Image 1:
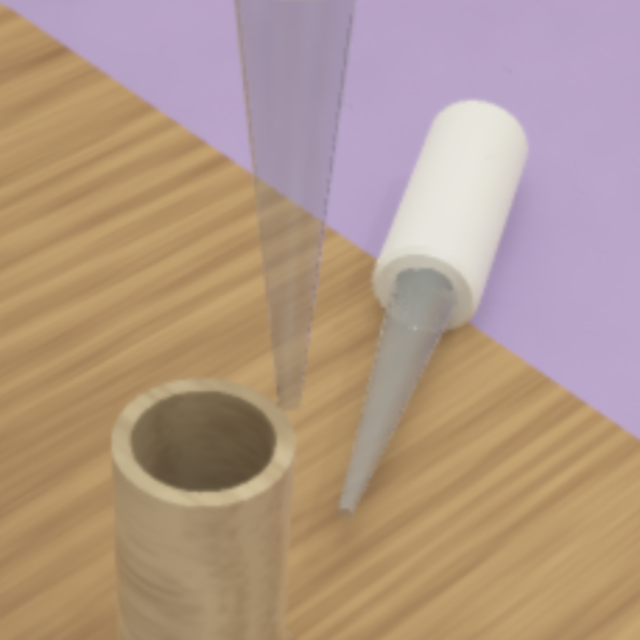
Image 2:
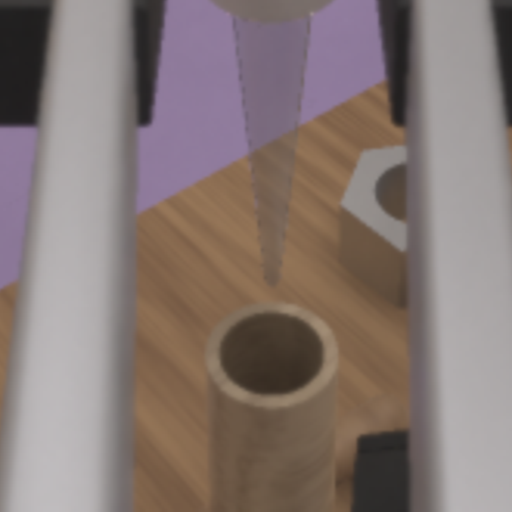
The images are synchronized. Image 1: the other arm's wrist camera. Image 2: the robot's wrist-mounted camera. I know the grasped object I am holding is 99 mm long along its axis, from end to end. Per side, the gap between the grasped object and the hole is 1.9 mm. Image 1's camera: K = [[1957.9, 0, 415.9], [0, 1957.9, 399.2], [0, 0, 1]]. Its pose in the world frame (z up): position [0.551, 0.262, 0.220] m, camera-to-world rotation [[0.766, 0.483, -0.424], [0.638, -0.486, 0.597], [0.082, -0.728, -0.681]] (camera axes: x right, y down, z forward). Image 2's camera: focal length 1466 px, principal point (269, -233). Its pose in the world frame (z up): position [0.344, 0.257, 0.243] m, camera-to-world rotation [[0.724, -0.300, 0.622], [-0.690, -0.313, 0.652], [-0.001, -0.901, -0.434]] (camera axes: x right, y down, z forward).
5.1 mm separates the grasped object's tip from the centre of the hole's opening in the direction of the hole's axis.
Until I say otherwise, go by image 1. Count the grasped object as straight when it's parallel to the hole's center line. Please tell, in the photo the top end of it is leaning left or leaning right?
left
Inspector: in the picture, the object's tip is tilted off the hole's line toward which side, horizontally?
Right
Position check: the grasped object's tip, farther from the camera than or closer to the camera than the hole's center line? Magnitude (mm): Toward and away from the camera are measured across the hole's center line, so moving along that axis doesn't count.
farther, 0.6 mm
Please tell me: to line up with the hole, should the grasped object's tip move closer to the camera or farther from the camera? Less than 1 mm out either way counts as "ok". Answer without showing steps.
ok
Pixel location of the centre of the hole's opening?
(203, 440)
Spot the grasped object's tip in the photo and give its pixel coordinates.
(289, 403)
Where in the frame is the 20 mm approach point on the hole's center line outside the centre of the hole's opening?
(205, 293)
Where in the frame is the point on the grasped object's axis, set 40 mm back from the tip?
(293, 77)
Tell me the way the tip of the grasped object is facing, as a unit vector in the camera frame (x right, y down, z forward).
[-0.05, 0.73, 0.68]
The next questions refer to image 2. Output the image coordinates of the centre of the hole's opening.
(271, 352)
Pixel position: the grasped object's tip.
(272, 280)
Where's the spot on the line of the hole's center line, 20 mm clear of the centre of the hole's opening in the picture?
(271, 246)
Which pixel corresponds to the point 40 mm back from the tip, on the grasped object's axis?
(271, 64)
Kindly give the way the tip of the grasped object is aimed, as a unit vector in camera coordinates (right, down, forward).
[0.00, 0.89, 0.46]
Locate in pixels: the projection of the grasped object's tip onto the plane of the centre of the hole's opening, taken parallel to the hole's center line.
(272, 306)
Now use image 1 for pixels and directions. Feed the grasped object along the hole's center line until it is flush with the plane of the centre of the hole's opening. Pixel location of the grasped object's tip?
(287, 438)
